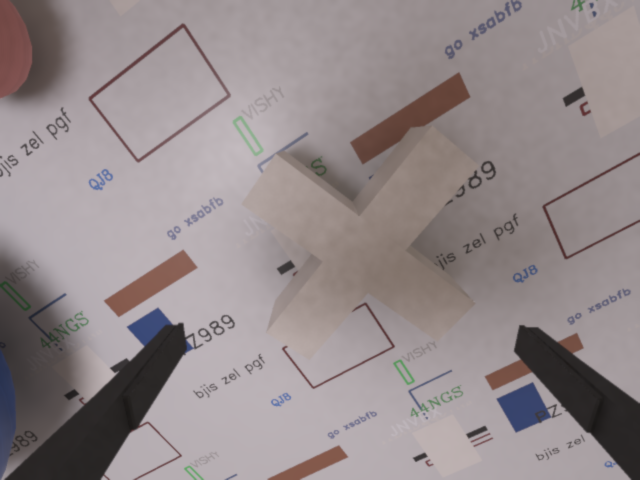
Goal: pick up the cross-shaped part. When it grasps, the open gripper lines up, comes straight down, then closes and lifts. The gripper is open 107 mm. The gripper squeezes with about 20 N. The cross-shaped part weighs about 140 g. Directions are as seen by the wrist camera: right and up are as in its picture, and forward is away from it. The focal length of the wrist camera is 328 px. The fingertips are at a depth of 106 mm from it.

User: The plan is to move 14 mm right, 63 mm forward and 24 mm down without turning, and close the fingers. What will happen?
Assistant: A finger catches its edge, and pushes it aside.
